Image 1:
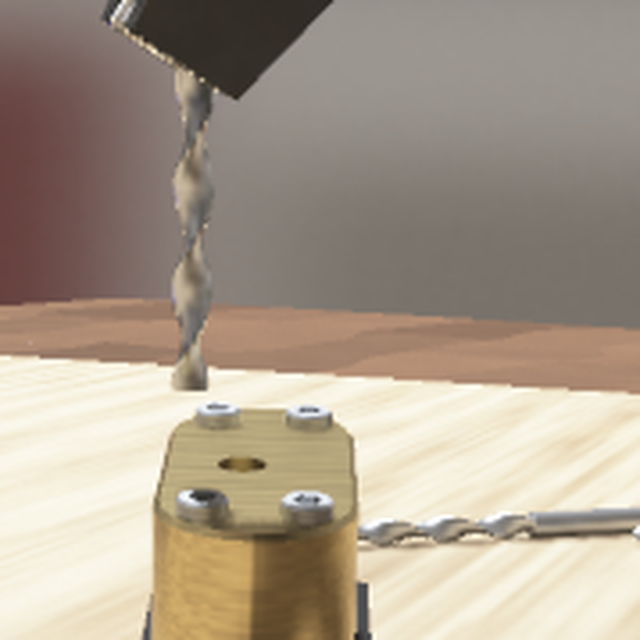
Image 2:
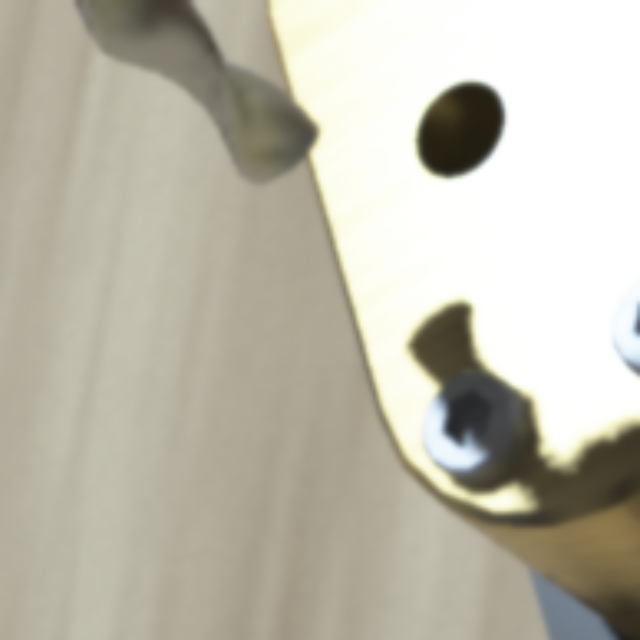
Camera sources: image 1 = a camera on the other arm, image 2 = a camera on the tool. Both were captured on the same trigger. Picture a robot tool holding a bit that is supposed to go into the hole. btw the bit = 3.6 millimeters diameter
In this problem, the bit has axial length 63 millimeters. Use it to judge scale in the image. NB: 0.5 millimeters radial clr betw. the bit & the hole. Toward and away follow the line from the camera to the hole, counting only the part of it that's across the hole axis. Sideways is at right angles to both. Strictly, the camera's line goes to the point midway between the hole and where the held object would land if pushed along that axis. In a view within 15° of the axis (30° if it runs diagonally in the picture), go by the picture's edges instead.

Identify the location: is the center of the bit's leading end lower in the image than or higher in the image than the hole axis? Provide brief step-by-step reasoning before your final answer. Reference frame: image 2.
Leading end at [285, 154], hole at [460, 129]
Gap along the axis ≈ 7.8 mm
Pushed straight in, it lands at [384, 241]
Its miss has a component of 133.9 px toward the bottom of the picture
Scale that way ≈ 24.35 px/mm
Offset = 133.9 / 24.35 = 5.5 mm
Answer: lower
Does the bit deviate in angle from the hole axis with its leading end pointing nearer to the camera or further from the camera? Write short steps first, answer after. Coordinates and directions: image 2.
If it were straight, the bit would be seen about 43° from end-on
It's seen about 45° from end-on
Its back end leans 45 - 43 = 2° further from the camera, so its leading end points nearer to the camera
Answer: nearer
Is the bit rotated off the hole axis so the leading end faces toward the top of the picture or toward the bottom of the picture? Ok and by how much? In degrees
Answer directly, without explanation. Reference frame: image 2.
1 deg down
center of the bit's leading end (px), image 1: [189, 389]
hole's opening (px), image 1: [242, 464]
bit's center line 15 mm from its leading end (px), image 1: [193, 221]
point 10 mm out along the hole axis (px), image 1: [244, 358]
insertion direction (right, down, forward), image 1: [-0.02, 0.97, 0.25]
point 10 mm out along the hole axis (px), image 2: [338, 3]
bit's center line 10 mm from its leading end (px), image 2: [134, 12]
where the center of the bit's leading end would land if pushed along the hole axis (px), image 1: [188, 473]
